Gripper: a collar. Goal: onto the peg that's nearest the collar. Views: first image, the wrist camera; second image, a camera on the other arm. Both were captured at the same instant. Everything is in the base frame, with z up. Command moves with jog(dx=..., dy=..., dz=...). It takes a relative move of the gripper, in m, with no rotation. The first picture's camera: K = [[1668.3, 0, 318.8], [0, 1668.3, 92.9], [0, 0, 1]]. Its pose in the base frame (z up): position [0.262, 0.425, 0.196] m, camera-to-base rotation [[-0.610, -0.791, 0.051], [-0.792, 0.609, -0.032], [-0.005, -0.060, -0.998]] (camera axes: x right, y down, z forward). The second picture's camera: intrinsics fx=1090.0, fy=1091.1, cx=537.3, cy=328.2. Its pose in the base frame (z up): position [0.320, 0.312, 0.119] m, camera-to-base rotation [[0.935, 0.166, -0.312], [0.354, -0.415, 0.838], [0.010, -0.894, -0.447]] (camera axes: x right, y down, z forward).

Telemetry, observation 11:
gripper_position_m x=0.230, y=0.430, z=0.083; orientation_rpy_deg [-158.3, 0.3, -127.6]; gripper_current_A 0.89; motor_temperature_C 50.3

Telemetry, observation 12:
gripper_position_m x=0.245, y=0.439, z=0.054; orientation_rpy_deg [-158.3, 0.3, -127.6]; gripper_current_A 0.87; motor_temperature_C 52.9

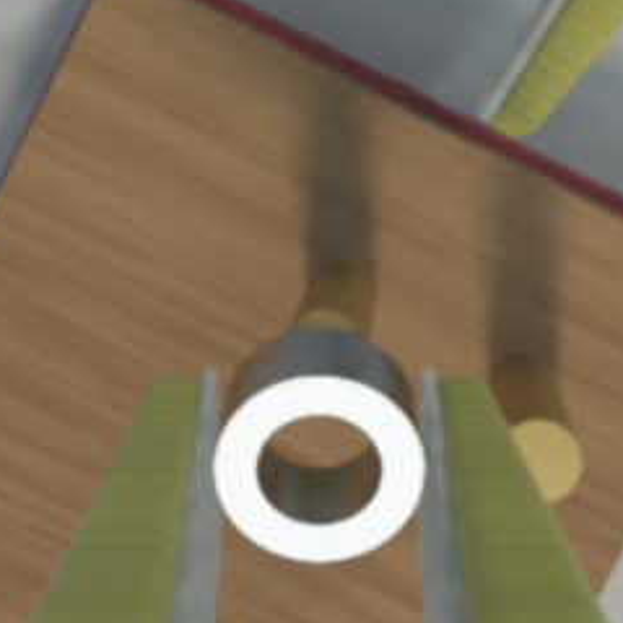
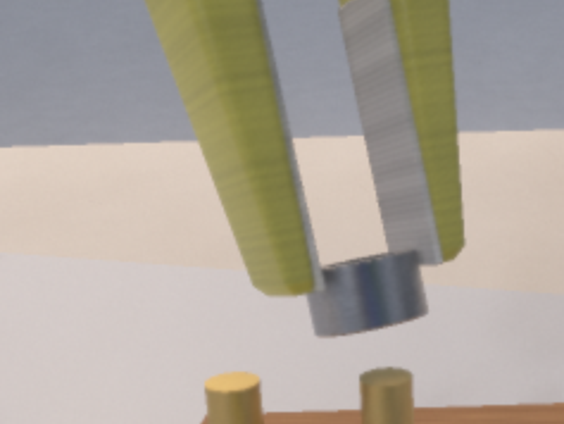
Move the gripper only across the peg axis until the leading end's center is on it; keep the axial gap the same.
jog(dx=0.003, dy=-0.002, dz=0.000)

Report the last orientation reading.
[-158.3, 0.3, -127.6]

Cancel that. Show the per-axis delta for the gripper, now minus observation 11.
x=0.015, y=0.009, z=-0.029

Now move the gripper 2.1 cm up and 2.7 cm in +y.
jog(dx=0.000, dy=0.027, dz=0.021)
